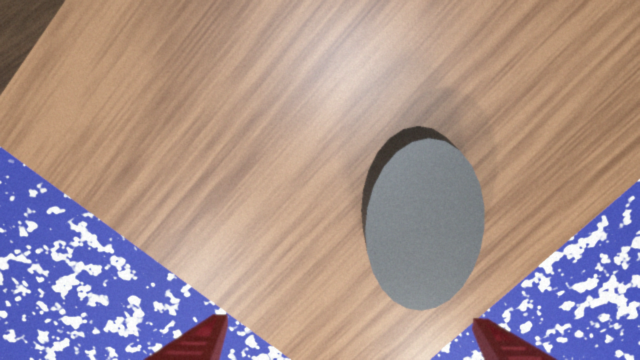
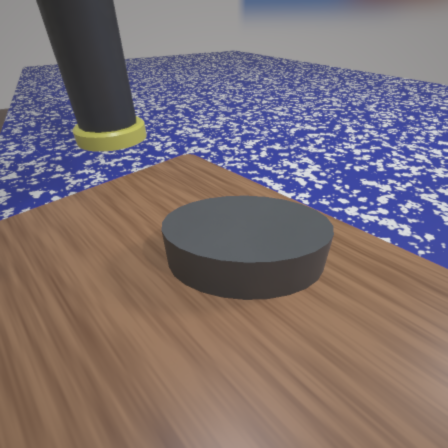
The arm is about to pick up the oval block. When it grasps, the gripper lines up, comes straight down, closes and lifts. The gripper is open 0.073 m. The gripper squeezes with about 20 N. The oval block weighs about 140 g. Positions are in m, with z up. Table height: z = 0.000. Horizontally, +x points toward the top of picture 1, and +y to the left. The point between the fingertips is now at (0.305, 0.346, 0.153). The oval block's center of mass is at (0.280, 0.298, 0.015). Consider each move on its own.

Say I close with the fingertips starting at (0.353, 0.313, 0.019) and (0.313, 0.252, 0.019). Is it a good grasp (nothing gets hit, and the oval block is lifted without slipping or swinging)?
No.

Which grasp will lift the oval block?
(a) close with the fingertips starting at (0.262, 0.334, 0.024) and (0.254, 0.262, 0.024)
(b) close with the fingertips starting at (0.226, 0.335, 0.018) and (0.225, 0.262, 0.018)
(a)

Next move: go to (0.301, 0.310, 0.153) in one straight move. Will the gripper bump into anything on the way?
No.

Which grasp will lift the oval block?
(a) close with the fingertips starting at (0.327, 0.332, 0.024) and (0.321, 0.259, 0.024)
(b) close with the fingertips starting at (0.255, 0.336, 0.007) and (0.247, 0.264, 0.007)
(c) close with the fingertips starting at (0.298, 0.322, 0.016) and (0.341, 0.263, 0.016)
(b)

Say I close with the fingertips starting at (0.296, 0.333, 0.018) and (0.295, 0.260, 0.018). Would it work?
Yes.

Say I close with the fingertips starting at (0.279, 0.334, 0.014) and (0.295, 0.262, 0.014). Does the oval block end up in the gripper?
Yes

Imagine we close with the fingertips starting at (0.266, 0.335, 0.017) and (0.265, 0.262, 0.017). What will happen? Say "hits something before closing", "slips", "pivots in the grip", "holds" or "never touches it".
holds

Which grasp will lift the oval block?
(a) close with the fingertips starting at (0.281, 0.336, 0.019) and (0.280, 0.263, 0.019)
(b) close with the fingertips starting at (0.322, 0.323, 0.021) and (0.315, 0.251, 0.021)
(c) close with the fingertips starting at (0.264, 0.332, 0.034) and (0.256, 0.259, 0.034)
(a)
